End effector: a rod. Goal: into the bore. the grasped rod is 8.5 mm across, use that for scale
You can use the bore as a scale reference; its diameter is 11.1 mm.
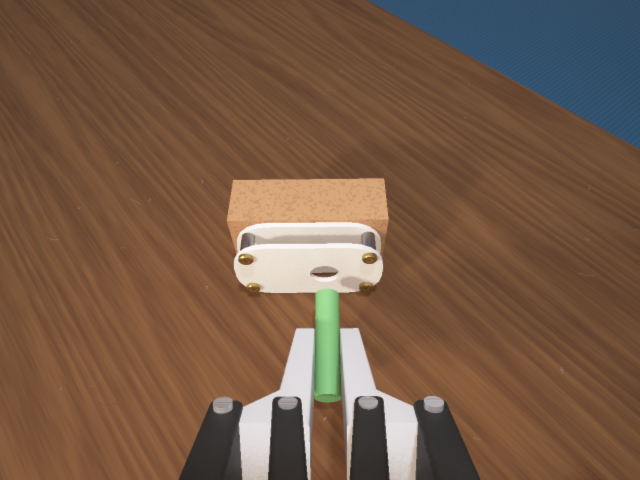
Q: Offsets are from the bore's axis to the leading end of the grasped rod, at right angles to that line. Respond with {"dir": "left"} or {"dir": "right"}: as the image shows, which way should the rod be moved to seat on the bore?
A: {"dir": "left"}
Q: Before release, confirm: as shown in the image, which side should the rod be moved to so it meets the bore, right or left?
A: Left
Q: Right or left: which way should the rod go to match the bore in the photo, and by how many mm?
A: Left, 0.8 mm
